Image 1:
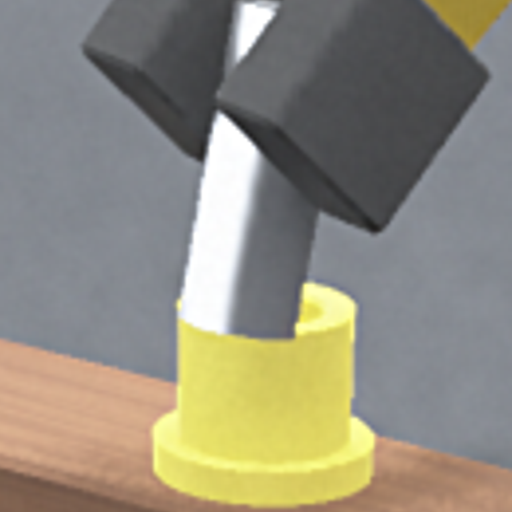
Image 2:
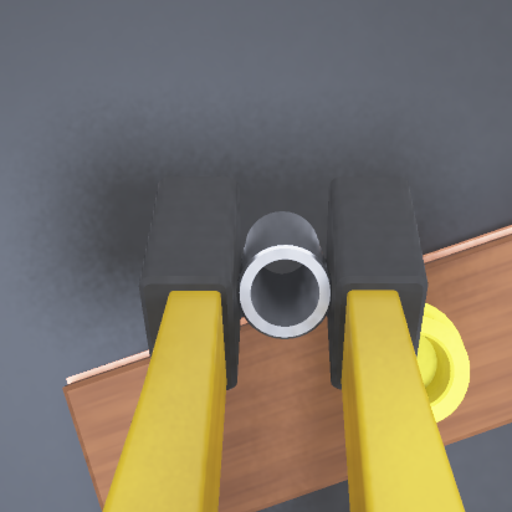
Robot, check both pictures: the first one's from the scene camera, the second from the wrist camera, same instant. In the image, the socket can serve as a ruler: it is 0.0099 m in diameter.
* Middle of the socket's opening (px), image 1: (267, 306)
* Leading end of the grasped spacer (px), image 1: (237, 325)
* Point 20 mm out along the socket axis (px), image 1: (273, 77)
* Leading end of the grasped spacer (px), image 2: (282, 247)
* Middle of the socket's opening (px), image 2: (415, 371)
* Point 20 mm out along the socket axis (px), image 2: (443, 392)
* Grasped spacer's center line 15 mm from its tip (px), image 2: (283, 271)
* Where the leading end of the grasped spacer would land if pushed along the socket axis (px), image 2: (282, 249)
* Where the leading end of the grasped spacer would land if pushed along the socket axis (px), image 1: (236, 395)
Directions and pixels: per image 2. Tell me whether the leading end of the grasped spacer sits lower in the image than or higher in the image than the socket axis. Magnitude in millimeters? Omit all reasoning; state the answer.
16.7 mm higher
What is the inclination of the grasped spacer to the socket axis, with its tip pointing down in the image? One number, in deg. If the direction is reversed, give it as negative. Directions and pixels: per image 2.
-11.7
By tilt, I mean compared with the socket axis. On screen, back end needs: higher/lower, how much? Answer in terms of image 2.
Higher, 11.7°
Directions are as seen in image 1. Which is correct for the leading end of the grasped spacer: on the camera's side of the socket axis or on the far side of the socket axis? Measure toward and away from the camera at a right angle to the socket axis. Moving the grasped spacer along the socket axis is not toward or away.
Camera's side
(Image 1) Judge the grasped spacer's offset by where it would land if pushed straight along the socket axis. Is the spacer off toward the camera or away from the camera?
toward the camera
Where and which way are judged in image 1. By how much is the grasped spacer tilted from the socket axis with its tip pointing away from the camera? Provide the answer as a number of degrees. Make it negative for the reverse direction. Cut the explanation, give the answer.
-7.7
